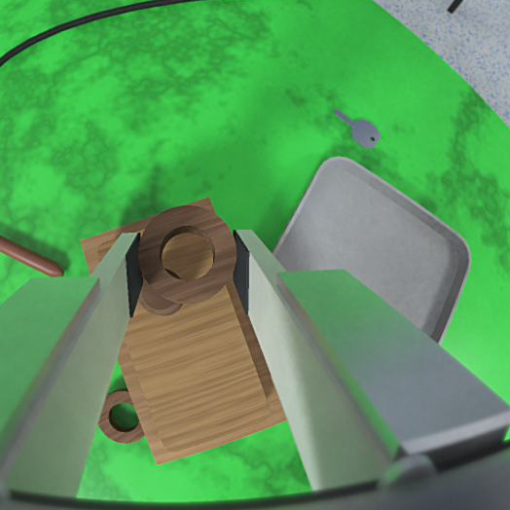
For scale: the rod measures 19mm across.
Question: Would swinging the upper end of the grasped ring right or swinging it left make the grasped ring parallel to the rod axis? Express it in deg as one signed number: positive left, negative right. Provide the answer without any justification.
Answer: 0
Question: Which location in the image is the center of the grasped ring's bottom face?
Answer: (187, 258)
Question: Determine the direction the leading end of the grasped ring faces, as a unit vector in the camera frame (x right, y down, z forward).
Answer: [0.00, 0.22, 0.98]
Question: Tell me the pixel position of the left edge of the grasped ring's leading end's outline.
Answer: (141, 257)
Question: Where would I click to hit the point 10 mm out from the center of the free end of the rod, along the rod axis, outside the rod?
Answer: (158, 289)
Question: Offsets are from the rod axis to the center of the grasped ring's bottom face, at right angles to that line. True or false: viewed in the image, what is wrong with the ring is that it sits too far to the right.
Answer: True
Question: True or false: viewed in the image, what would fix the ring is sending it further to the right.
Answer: False
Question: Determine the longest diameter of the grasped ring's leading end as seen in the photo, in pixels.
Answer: 91 px
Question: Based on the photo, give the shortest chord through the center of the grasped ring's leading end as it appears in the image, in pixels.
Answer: 90 px
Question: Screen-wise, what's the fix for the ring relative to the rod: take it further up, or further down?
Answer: Take it further down on the screen.
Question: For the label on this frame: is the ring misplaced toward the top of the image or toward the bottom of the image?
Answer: Top
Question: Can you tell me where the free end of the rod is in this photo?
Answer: (160, 291)
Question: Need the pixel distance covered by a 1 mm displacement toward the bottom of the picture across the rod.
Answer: 2.5
